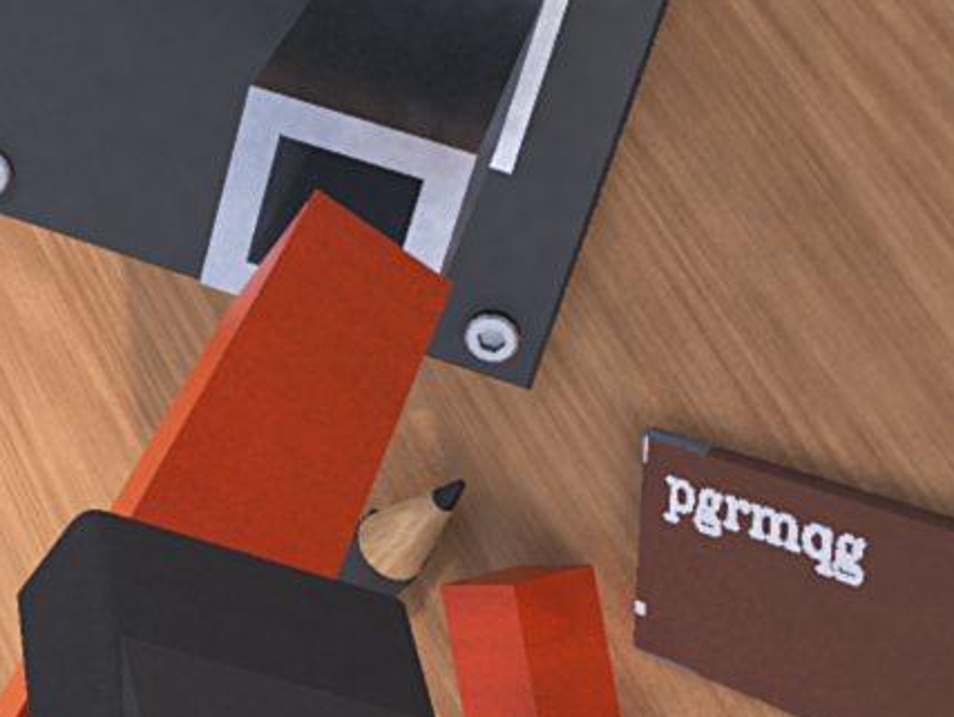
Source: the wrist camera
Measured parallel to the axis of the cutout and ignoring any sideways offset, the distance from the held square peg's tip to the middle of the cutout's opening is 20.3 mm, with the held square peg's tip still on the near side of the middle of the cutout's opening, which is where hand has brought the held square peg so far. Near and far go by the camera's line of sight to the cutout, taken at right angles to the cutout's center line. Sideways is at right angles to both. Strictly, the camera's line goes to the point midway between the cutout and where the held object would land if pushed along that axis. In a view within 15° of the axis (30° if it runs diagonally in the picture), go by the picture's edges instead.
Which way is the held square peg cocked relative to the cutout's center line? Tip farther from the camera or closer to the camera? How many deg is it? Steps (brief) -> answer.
If it were straight, the held square peg would be seen about 28° from end-on
It's seen about 28° from end-on
Its back end leans 28 - 28 = 0°
Answer: 0 degrees
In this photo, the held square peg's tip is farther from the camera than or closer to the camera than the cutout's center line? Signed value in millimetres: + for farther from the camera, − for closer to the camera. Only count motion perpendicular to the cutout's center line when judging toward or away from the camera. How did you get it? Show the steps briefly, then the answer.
Tip at x=339, y=293, cutout at x=332, y=221
Gap along the axis ≈ 20.3 mm
Pushed straight in, it lands at x=394, y=182
Its miss has a component of 63.1 px closer to the camera
Scale that way ≈ 11.5 px/mm
Offset = 63.1 / 11.5 = 5.5 mm
Answer: -5.5
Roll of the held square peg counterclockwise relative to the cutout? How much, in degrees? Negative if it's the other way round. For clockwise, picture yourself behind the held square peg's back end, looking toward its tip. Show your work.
Across its tip, its midline runs from x=273, y=247 to x=406, y=339
Matched to the cutout, that would run from x=263, y=268 to x=417, y=319
So it's rolled about 19° clockwise
Answer: -19
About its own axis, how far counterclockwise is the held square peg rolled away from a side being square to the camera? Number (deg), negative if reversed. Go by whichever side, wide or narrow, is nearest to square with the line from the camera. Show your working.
Across its tip, its midline runs from x=273, y=247 to x=406, y=339
Square to the camera, that would run from x=266, y=258 to x=413, y=329
So it's rolled about 10° clockwise
Answer: -10
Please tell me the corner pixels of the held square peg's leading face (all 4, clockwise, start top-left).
x=317, y=189, x=452, y=283, x=361, y=394, x=231, y=303
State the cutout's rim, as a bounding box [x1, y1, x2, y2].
[245, 134, 424, 307]
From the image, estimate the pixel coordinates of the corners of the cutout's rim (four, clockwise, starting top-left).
x=279, y=134, x=424, y=179, x=385, y=307, x=245, y=261
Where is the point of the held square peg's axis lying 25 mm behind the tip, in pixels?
x=251, y=470
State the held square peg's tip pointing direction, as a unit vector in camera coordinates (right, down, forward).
[0.35, -0.42, 0.84]
